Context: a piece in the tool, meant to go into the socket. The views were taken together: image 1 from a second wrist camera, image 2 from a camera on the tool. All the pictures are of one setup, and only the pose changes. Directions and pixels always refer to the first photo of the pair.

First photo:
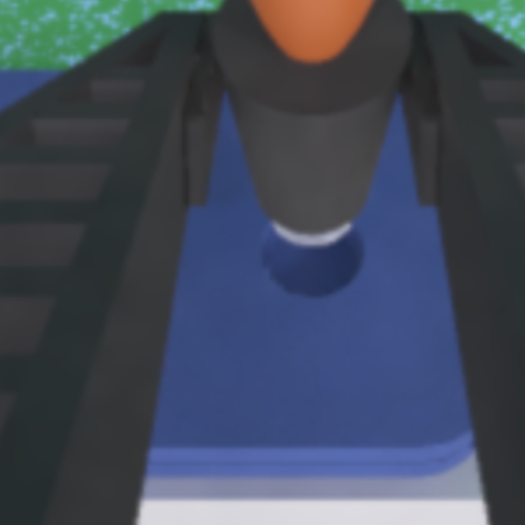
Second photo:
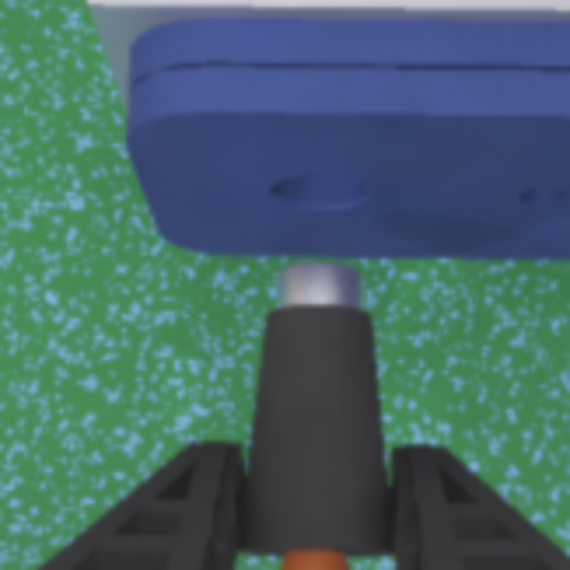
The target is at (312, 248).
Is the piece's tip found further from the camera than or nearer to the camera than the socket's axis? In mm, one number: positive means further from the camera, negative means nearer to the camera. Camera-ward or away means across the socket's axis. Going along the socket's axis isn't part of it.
0.0
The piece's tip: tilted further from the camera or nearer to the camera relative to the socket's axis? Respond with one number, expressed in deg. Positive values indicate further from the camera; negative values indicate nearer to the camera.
0
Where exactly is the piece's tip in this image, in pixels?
(312, 207)
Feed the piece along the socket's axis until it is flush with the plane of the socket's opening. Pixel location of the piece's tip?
(312, 248)

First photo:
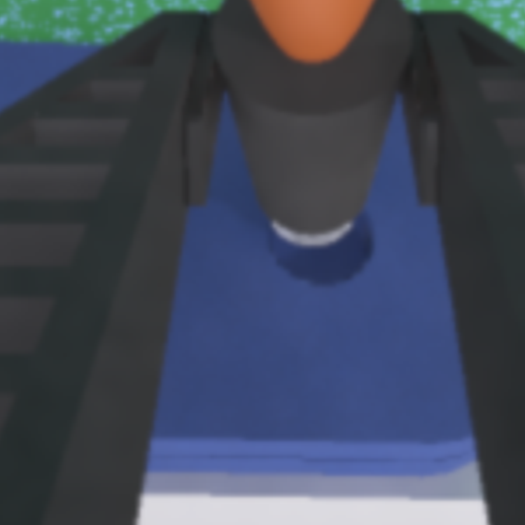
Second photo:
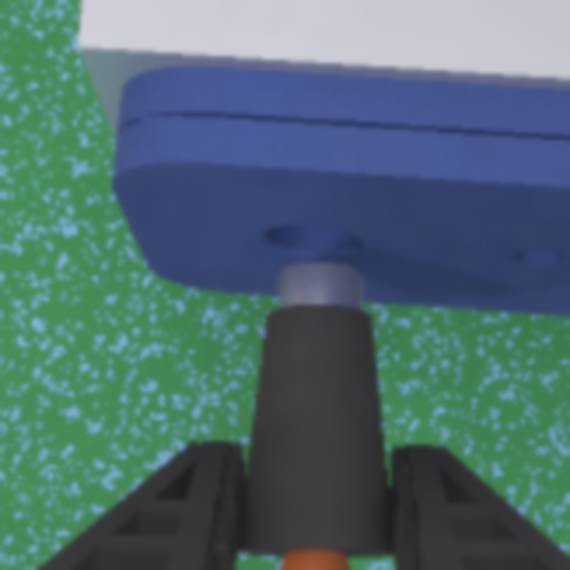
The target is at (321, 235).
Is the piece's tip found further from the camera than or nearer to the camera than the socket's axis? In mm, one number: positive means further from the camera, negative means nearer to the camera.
1.7
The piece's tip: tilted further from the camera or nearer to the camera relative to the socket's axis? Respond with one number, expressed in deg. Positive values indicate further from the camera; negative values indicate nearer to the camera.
1
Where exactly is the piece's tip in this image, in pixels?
(312, 207)
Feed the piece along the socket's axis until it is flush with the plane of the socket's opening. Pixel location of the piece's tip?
(310, 221)

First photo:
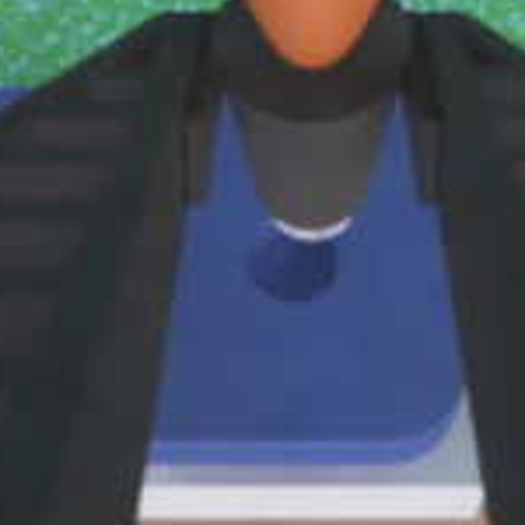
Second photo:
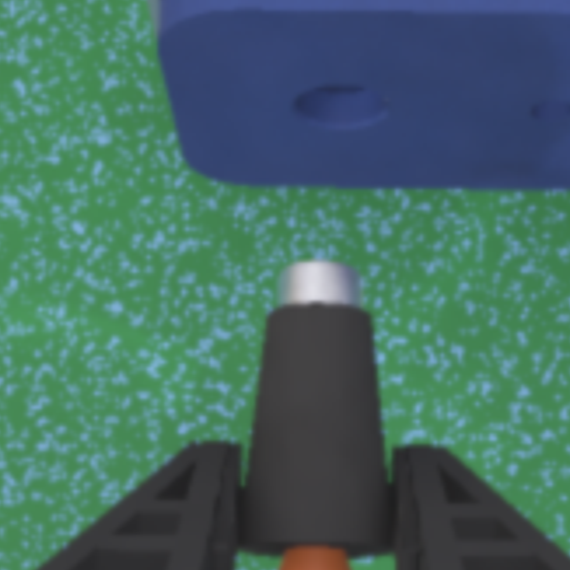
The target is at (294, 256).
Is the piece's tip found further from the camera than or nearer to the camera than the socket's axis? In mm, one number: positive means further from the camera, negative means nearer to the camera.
-4.2
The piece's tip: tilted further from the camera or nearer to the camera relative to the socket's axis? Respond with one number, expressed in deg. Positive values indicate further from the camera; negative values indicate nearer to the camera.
0
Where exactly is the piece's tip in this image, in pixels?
(311, 200)
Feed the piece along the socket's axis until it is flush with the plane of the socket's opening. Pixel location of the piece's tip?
(311, 284)

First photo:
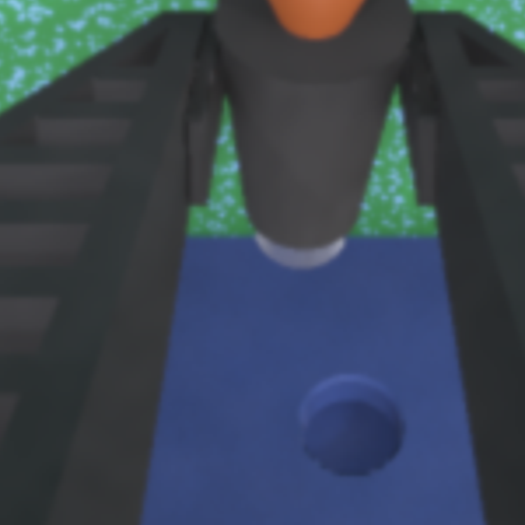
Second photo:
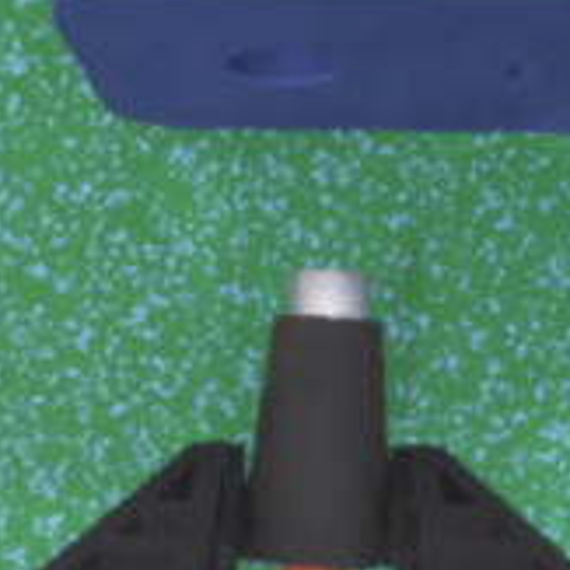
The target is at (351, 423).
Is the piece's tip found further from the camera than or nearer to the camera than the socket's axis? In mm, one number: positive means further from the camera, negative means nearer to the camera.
12.7
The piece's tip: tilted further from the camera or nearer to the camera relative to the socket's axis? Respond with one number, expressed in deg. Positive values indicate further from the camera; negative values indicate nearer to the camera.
-1
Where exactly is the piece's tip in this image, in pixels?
(300, 232)
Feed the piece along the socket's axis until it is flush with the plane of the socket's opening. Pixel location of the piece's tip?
(301, 333)

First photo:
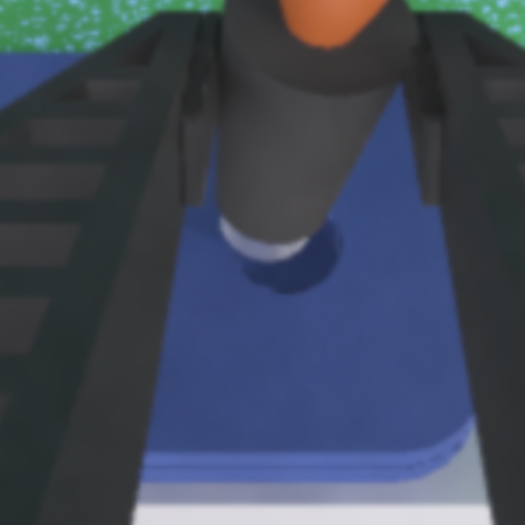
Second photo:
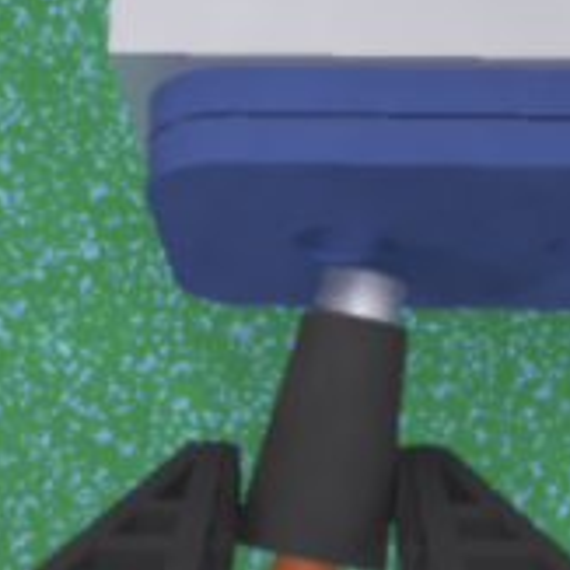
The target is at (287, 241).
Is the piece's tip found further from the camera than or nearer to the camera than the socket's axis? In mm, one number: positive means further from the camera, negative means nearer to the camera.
0.5
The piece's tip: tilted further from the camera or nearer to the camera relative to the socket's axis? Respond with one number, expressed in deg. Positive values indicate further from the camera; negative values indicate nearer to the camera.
-8
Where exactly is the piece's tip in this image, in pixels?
(264, 223)
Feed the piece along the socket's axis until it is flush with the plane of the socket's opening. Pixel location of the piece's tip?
(265, 239)

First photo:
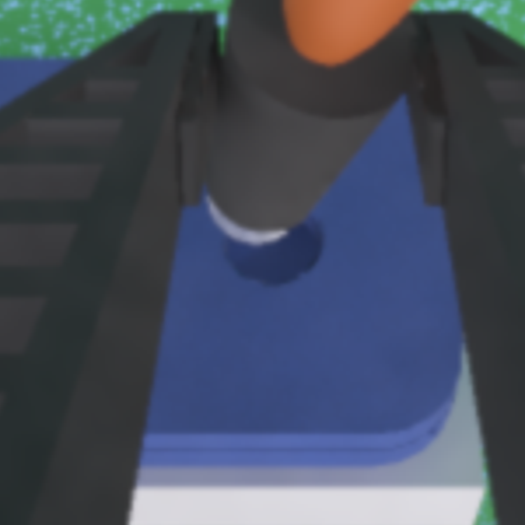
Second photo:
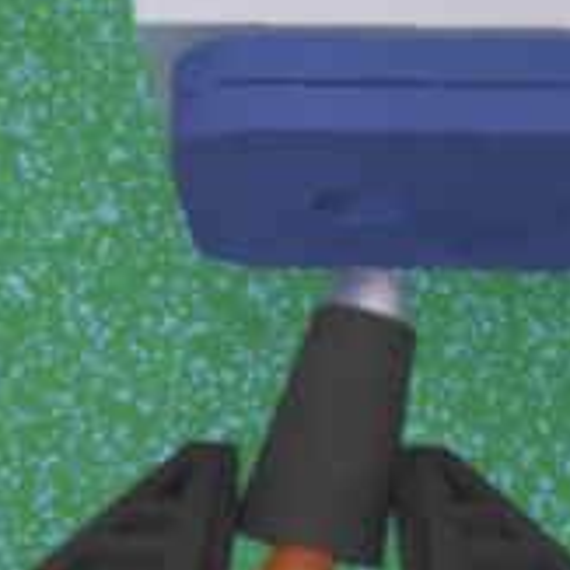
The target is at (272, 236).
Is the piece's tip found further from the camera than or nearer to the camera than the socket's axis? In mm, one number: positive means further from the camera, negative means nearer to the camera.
-0.7
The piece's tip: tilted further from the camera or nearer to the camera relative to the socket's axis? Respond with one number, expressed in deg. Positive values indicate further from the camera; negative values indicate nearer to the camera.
1
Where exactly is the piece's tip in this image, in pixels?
(251, 204)
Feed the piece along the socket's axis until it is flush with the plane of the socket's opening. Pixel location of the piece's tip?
(254, 242)
